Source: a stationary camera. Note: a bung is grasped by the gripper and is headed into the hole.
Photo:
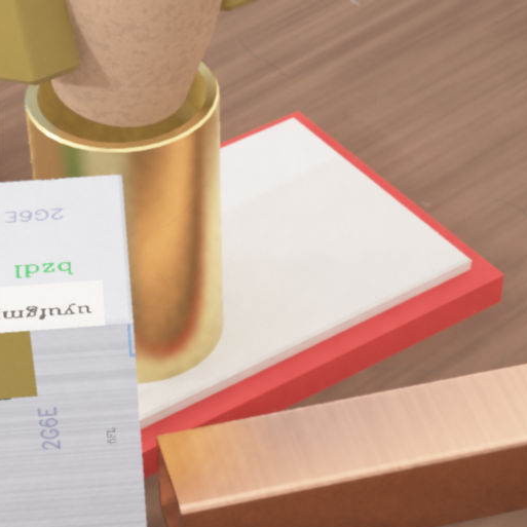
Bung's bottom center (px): (119, 80)
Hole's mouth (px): (121, 92)
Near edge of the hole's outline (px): (125, 142)
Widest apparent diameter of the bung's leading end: 137 px
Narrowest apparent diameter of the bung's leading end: 89 px
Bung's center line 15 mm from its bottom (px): (128, 15)
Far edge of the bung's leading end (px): (117, 36)
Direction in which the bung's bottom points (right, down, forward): [-0.13, 0.65, 0.75]
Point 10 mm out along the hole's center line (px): (118, 45)
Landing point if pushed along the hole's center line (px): (120, 92)
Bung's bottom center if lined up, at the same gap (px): (121, 80)
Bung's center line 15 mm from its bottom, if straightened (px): (114, 9)
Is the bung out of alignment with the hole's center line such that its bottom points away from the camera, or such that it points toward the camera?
Away
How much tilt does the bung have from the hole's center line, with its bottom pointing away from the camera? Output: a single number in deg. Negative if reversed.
6
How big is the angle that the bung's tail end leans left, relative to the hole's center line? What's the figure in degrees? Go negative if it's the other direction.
-9
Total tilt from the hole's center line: 11°
